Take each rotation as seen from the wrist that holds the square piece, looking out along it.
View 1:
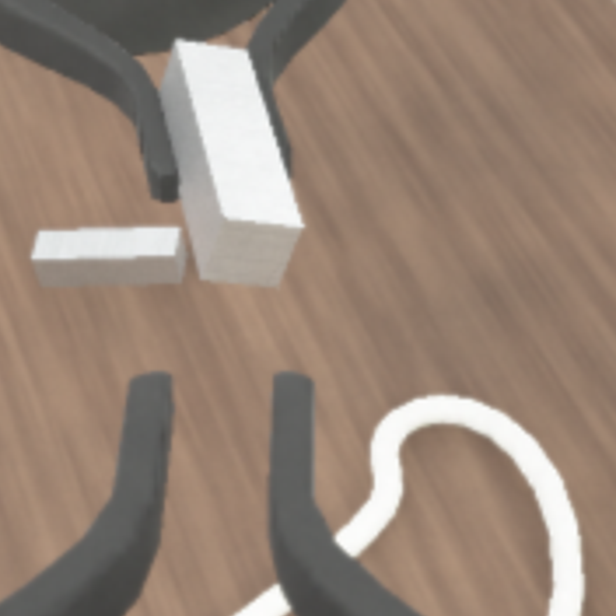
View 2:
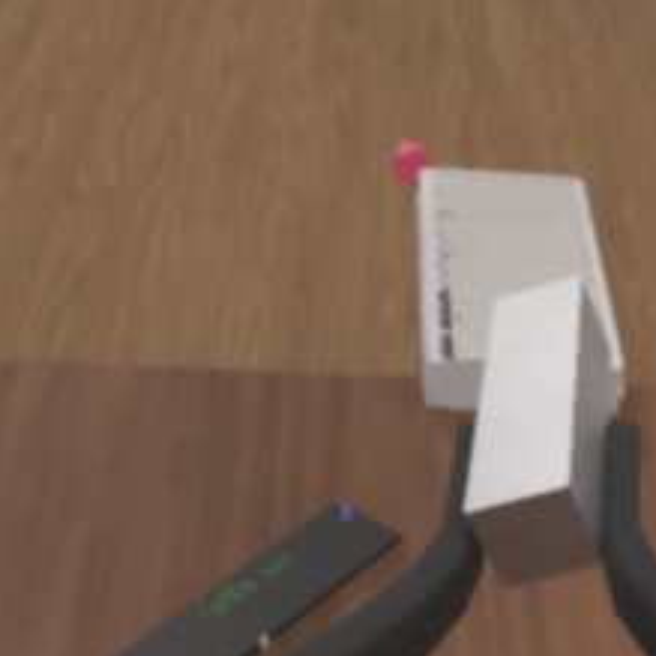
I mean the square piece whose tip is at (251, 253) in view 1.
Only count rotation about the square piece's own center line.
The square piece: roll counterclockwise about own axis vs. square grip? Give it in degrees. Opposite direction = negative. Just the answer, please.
18.6

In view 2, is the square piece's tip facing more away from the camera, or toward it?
away

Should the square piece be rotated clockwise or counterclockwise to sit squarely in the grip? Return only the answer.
clockwise
